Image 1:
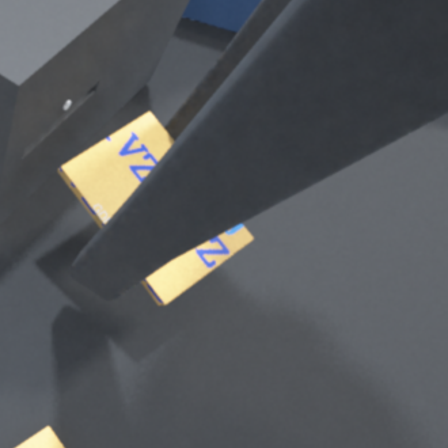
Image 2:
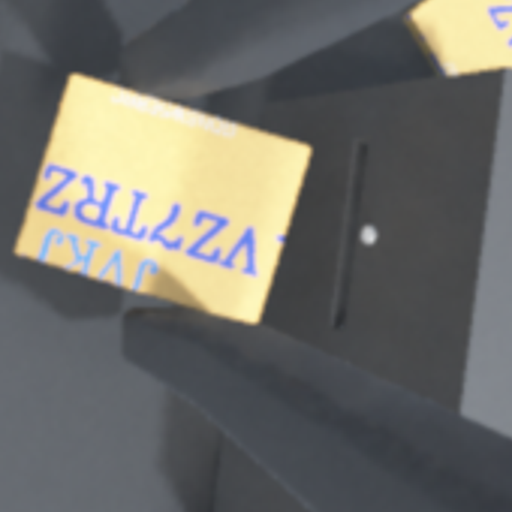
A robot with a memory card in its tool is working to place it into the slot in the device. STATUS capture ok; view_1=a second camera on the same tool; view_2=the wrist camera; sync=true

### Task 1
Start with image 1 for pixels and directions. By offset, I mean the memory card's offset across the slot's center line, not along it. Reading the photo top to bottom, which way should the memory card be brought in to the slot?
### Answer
Toward the bottom

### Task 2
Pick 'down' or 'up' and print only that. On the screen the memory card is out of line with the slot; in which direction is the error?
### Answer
up

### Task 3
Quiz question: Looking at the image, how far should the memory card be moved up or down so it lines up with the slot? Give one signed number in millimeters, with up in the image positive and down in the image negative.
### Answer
-1 mm

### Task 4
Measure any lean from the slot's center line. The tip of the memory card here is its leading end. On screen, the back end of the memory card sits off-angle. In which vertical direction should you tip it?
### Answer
Up

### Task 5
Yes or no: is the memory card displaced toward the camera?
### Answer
No

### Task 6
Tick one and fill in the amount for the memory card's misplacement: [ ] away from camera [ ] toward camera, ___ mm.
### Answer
Away from camera, 1 mm

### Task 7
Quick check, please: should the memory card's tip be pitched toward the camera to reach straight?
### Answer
No
